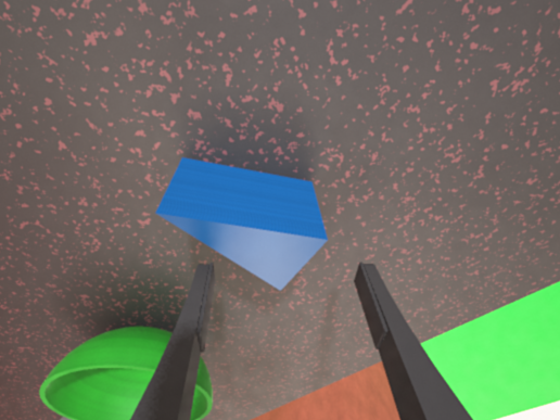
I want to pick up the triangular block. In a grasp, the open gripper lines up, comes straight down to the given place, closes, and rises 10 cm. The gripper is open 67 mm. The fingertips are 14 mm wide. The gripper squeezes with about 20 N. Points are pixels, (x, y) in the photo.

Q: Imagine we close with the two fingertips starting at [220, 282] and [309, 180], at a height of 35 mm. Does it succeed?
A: Yes
